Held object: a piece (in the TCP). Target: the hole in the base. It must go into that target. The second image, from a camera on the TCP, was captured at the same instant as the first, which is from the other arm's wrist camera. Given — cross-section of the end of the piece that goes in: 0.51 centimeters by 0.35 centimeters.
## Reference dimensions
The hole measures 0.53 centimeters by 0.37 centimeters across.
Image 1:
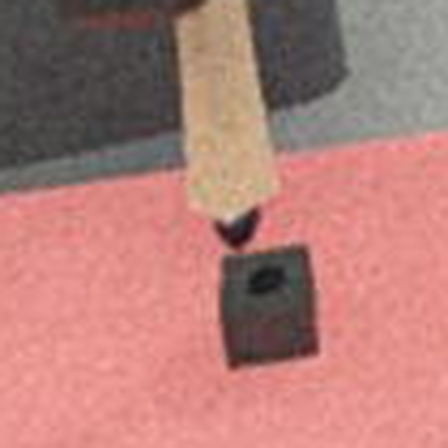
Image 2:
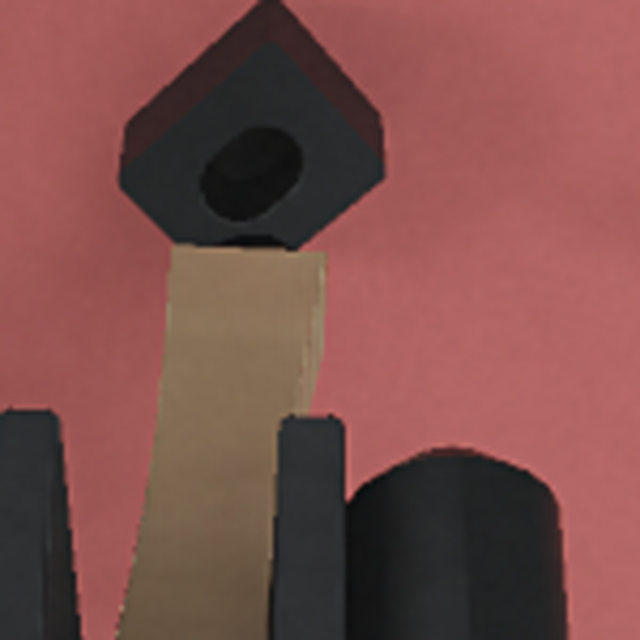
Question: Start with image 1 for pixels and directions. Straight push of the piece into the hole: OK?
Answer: Not yet. Tilt the piece's rear end 3 degrees left and 2 degrees toward the camera, pivoting on its tip. Turn it 43 degrees counterclockwise, as seen from its rear end. Shift the piece 1.6 mm right and 1.5 mm toward the camera. Then guide it straight in.
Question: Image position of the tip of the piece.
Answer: (240, 243)
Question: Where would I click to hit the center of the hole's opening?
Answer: (264, 279)
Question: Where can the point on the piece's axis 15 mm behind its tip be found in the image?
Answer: (222, 102)
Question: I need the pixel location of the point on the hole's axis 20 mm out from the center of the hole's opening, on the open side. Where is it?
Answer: (231, 97)
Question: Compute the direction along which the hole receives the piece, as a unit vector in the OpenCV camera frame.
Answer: [0.10, 0.92, 0.38]
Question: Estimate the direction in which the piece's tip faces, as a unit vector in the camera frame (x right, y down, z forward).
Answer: [0.06, 0.94, 0.34]
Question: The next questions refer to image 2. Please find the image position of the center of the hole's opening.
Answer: (251, 176)
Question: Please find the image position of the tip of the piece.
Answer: (255, 253)
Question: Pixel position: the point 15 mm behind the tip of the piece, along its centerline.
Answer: (230, 417)
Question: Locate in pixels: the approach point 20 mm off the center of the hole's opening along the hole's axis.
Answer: (246, 390)
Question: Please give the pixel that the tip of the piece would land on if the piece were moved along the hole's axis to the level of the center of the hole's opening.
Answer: (256, 219)
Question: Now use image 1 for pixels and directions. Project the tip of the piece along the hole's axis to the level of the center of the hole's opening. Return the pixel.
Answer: (245, 274)
